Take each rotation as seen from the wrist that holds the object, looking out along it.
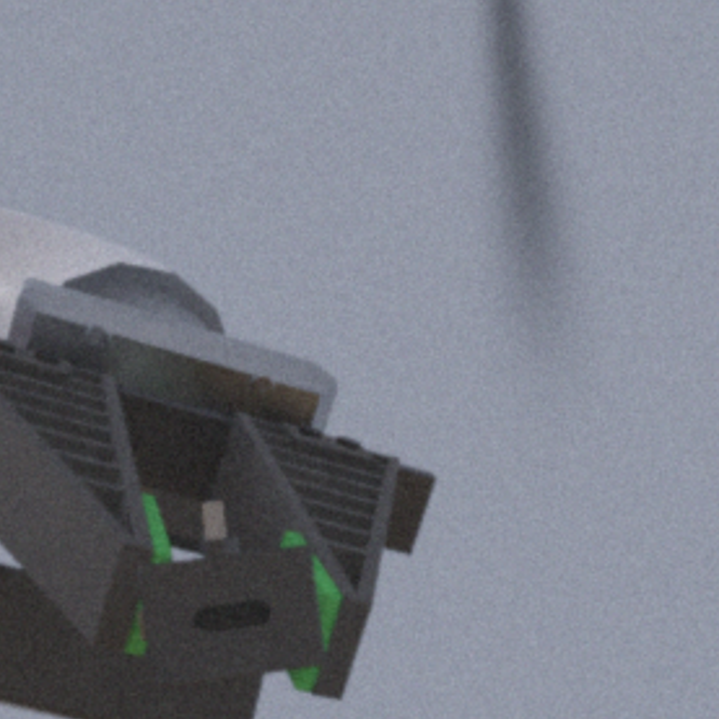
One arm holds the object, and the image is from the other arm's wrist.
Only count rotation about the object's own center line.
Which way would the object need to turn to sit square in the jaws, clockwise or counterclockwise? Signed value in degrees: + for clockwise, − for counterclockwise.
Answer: -21.0

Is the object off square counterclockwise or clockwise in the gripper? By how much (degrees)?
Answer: Clockwise, 21.0°
